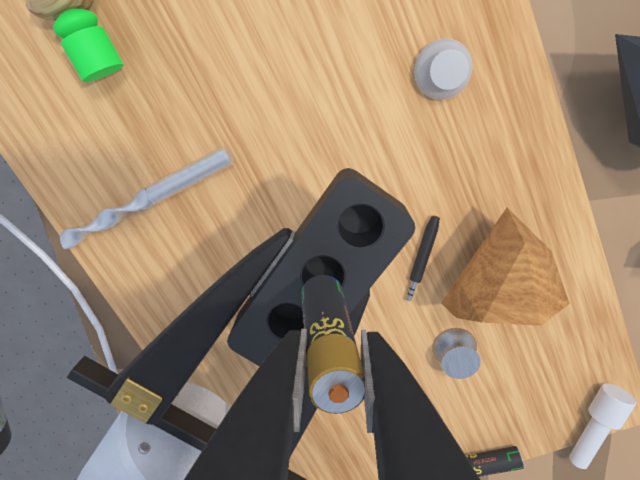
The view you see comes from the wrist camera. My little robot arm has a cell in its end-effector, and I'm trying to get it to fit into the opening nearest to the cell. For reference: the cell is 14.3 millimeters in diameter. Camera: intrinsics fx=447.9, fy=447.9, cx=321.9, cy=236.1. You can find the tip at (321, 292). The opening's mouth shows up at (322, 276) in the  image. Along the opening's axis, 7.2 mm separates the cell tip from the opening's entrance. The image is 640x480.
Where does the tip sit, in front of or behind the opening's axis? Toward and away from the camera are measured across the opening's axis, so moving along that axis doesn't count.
behind

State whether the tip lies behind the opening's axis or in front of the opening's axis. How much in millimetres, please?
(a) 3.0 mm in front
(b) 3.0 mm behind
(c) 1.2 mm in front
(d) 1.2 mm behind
b

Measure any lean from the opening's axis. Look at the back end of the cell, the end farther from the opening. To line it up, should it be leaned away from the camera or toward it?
Toward it

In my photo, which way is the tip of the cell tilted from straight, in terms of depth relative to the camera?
Toward the camera

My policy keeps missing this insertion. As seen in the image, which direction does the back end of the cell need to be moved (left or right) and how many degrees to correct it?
Left, 6 degrees

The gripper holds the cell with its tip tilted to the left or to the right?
The tip is tilted to the left.
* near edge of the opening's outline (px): (324, 256)
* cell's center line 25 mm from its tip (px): (328, 333)
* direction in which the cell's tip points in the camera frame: [-0.08, -0.37, 0.93]
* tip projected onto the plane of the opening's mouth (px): (322, 284)
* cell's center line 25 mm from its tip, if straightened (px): (319, 330)
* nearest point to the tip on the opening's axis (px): (322, 285)
